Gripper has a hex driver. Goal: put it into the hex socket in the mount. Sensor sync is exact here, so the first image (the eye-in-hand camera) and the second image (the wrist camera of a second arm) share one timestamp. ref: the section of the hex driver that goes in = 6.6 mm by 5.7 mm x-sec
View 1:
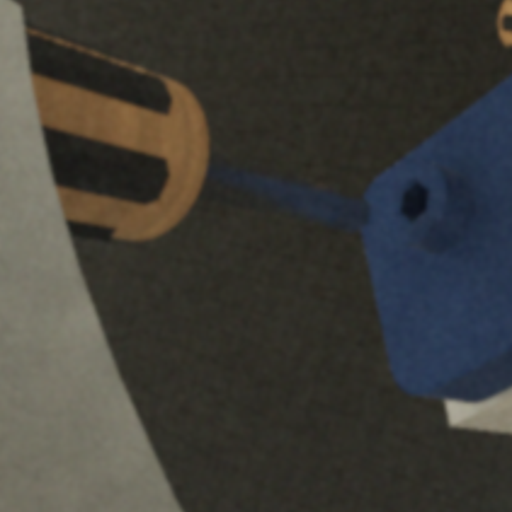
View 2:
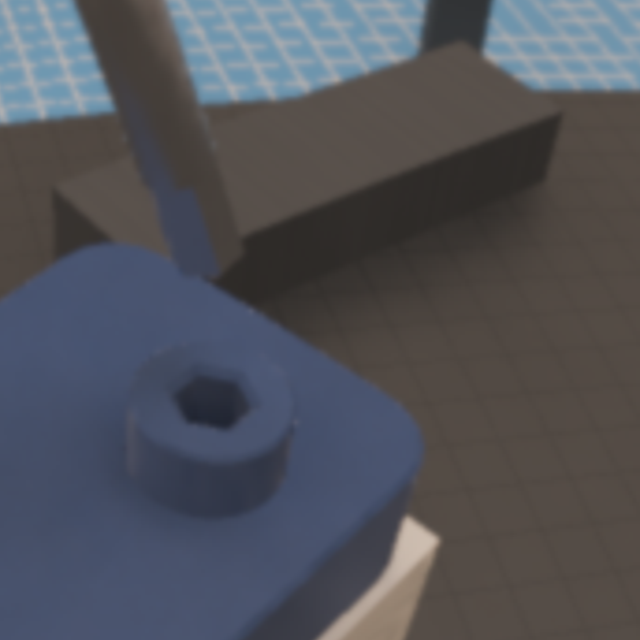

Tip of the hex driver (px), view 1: (356, 213)
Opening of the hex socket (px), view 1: (411, 200)
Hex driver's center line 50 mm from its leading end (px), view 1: (154, 161)
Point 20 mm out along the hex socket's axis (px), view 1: (328, 171)
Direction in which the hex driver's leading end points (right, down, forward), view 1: [0.68, 0.19, 0.71]
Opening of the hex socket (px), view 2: (213, 396)
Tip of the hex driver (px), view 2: (208, 257)
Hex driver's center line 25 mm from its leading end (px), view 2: (124, 13)
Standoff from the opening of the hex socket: 12.0 mm
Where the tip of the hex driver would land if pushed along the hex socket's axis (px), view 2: (199, 357)
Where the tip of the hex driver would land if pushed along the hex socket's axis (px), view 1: (404, 229)
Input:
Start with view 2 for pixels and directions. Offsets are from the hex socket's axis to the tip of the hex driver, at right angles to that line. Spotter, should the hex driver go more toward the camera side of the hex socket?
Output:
Yes
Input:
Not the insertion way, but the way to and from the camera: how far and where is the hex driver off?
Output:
4.8 mm too far from the camera
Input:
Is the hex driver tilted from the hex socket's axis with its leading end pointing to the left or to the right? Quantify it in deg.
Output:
Right, 17°
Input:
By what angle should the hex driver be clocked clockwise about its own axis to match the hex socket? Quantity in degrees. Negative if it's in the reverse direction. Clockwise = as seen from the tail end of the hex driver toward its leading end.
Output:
0
